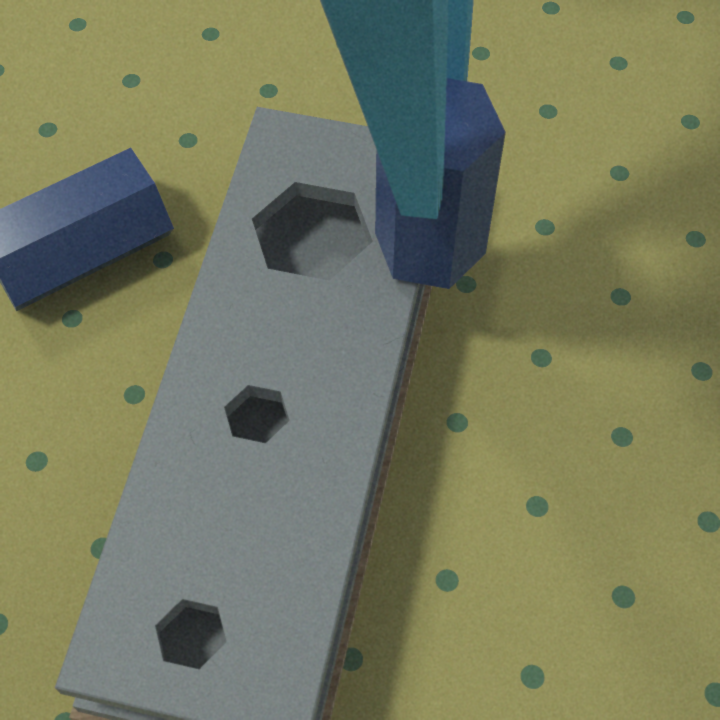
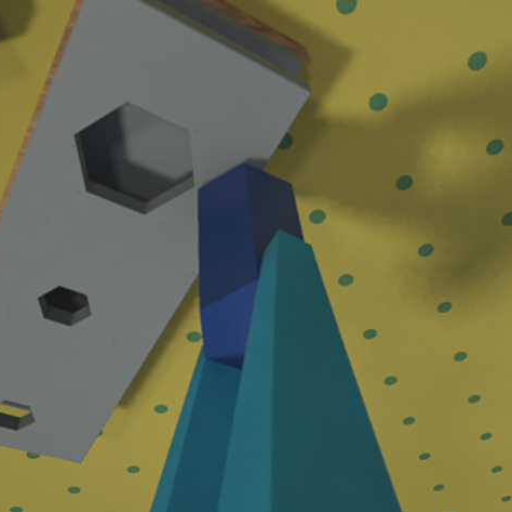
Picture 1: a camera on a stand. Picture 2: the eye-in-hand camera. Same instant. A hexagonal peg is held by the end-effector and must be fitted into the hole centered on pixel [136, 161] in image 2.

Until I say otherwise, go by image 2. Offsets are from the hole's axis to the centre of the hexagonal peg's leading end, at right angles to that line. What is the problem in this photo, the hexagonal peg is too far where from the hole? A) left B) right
B
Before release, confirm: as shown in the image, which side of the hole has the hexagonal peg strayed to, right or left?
Right
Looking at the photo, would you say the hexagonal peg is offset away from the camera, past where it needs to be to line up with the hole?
Yes
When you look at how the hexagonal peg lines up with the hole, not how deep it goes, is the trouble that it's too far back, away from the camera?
Yes
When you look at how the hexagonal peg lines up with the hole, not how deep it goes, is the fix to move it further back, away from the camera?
No
